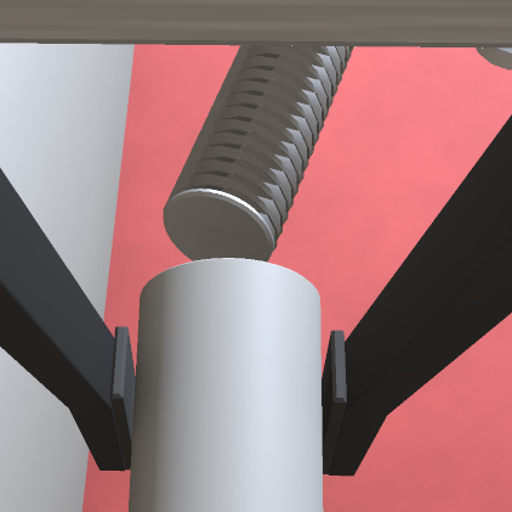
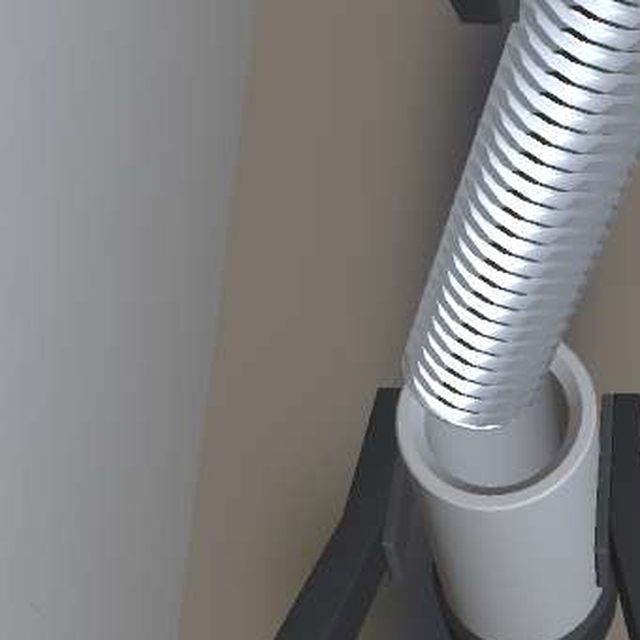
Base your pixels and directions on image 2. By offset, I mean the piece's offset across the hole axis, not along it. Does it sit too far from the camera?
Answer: Yes.
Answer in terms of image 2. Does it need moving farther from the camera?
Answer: No.
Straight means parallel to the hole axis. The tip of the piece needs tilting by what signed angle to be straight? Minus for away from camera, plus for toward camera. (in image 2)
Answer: -5°
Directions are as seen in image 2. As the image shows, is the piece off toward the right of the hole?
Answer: No
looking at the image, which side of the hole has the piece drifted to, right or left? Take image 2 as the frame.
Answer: left
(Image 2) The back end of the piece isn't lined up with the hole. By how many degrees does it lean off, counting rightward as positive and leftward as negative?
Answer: +19°
